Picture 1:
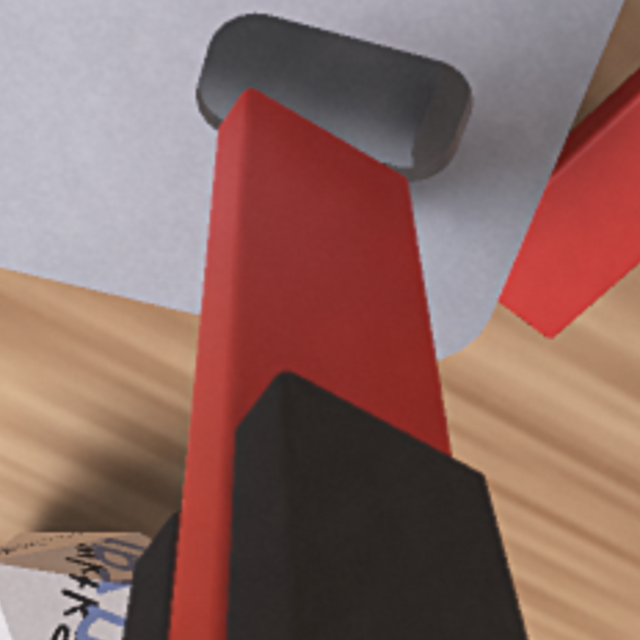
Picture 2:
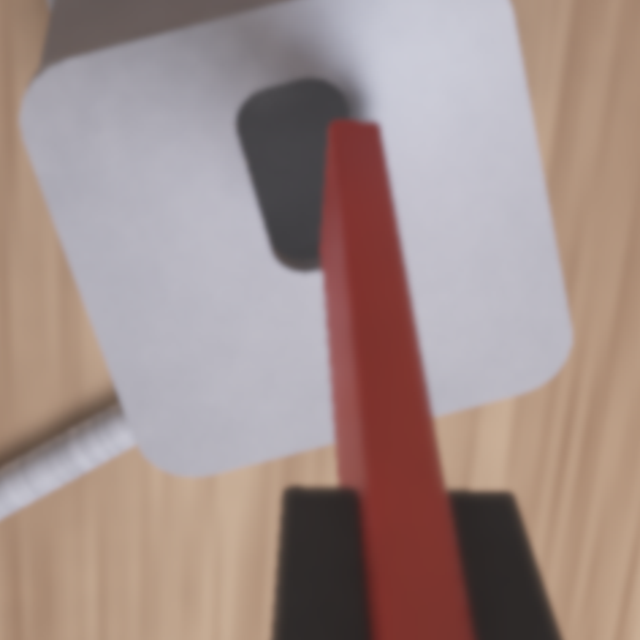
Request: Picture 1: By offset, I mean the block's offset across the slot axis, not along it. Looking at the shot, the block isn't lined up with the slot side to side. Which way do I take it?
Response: Right

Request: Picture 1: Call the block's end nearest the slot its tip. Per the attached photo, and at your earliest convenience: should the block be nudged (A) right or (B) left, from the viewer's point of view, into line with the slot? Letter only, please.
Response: A

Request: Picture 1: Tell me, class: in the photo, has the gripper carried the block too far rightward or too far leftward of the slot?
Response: It has carried it too far leftward.

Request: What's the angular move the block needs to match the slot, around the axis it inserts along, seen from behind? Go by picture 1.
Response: 17 degrees counterclockwise

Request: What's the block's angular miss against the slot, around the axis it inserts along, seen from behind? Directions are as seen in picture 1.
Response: 17 degrees clockwise

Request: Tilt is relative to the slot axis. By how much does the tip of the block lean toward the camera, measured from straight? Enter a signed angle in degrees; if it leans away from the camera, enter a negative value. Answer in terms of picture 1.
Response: -4°

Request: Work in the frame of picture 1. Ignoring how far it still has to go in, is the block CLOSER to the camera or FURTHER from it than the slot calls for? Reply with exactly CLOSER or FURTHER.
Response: FURTHER
